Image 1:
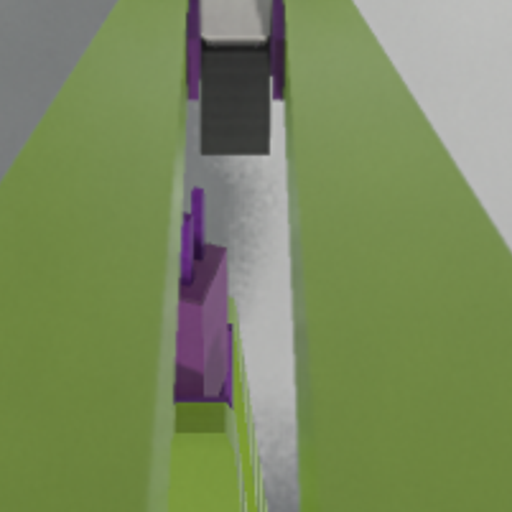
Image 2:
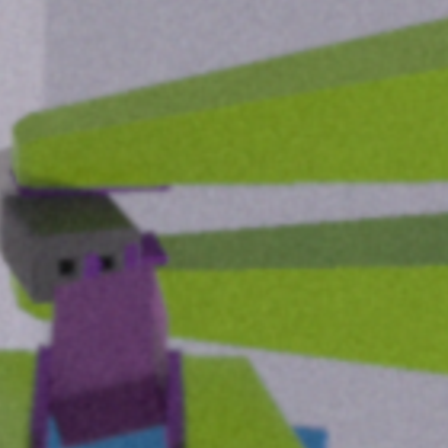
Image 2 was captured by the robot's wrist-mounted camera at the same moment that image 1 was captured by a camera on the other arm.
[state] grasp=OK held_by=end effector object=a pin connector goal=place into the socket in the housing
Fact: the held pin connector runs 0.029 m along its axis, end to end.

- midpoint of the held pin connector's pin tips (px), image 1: (191, 203)
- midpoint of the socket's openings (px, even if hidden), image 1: (235, 133)
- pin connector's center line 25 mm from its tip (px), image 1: (195, 373)
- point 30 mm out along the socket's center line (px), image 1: (234, 409)
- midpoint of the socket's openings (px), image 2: (86, 266)
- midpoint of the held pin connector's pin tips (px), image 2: (112, 254)
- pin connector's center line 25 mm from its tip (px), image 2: (108, 388)
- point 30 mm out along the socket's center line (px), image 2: (206, 417)
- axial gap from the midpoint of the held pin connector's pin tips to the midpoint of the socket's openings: 7 mm
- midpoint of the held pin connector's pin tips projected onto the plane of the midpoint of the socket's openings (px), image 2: (86, 222)
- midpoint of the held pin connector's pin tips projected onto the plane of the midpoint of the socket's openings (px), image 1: (191, 132)

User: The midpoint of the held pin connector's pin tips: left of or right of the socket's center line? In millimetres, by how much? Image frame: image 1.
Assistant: left, 4 mm

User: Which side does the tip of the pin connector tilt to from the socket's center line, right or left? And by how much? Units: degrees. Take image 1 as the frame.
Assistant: 0°

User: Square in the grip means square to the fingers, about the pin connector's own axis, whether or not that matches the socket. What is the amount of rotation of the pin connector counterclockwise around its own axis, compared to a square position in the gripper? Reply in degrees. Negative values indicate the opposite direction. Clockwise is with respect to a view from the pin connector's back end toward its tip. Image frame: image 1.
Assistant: 17

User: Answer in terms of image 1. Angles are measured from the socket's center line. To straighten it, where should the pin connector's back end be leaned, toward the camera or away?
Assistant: It should be leaned toward the camera.

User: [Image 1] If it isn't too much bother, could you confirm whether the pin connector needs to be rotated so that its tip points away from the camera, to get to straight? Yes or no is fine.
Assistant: Yes

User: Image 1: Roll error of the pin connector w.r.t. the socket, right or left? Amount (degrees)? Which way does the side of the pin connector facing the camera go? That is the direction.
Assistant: left, 17°
